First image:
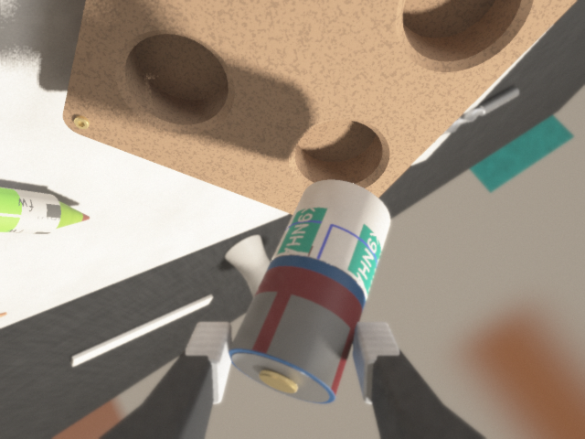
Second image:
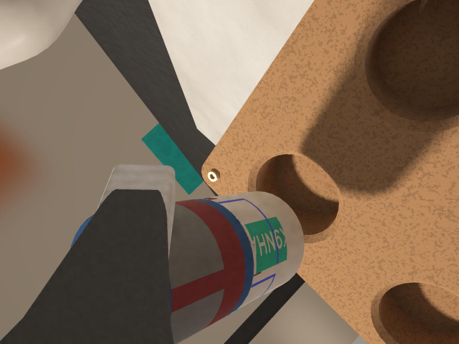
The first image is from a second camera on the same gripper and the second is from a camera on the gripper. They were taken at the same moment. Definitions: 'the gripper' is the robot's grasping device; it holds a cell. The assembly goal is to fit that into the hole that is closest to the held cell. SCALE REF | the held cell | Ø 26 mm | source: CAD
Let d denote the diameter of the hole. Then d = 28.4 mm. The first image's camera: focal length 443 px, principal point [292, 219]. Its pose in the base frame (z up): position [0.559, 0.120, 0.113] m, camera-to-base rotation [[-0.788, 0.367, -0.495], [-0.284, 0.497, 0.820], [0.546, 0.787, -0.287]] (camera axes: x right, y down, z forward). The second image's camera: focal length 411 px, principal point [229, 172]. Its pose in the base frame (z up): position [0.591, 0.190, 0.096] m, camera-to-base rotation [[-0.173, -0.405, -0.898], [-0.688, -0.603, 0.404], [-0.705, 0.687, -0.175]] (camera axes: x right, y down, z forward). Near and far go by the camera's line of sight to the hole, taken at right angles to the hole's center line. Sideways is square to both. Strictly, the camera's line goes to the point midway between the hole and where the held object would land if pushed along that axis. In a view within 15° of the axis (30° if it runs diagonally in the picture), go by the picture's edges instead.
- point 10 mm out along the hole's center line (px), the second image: [278, 213]
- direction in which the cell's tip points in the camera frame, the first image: [0.36, -0.76, 0.54]
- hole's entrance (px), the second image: [292, 198]
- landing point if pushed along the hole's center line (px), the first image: [339, 156]
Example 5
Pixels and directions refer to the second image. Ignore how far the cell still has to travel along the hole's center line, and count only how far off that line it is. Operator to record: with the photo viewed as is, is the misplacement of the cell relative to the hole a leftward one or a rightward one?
Rightward
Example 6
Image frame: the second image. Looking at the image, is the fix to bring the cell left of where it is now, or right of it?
The fix is to bring it left.
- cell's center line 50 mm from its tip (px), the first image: [279, 378]
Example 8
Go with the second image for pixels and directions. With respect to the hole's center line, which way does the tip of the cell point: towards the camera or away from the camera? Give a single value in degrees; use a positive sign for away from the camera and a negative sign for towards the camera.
16
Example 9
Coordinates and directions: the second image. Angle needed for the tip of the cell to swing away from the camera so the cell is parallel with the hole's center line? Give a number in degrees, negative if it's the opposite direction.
-16
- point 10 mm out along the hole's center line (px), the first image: [341, 181]
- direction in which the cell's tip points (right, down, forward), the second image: [0.56, -0.03, 0.83]
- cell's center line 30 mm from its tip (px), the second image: [188, 262]
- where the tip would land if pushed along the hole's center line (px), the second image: [296, 200]
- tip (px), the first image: [345, 211]
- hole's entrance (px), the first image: [338, 160]
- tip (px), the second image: [260, 239]
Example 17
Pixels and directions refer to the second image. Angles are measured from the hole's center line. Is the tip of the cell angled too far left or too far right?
Too far right
